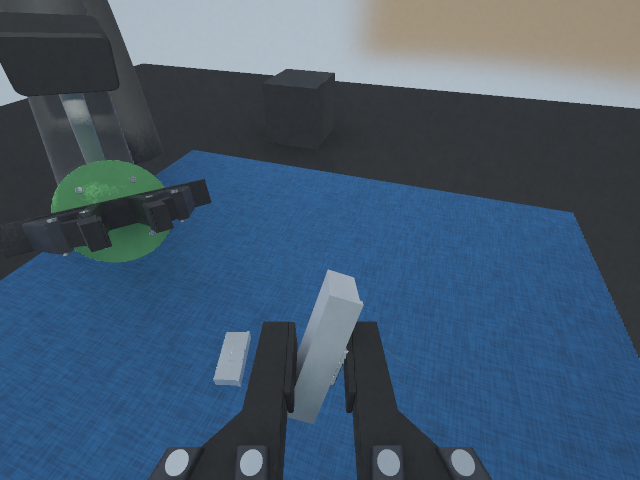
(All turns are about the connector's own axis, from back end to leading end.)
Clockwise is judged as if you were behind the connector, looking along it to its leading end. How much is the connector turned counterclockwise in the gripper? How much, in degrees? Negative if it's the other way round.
-18.4
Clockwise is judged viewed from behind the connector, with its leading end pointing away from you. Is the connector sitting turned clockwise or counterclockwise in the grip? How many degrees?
18.4° clockwise
